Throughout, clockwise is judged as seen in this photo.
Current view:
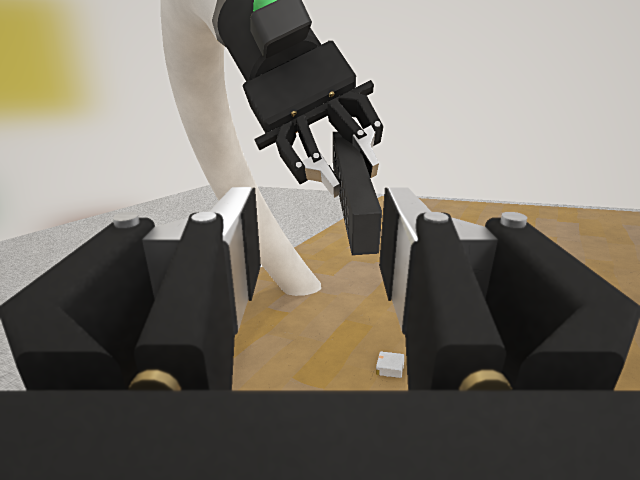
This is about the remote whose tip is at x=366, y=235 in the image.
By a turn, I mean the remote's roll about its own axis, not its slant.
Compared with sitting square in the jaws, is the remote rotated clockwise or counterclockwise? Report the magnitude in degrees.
18 degrees clockwise
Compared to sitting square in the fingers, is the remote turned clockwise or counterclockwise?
Clockwise
